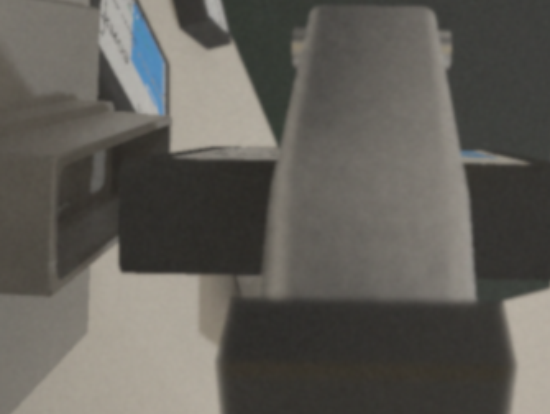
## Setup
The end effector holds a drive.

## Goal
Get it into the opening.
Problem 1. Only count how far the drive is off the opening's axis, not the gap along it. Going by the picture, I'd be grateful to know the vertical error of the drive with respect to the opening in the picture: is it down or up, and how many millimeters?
Down, 1.2 mm
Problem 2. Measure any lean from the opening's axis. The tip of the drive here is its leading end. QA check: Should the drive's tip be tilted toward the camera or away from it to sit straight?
The tip should be tilted 2° toward the camera.
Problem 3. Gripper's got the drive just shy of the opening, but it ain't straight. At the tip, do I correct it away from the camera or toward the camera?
Toward
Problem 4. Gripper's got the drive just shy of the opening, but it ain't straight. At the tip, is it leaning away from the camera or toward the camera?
Away
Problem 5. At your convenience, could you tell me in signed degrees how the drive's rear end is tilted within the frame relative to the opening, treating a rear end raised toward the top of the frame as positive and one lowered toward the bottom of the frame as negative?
+3°
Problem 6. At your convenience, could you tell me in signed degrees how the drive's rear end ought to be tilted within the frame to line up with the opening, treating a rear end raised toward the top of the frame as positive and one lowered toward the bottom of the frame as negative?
-3°
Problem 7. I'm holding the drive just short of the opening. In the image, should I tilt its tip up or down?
Up
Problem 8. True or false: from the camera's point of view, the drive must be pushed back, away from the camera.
True
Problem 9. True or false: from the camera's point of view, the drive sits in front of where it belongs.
True
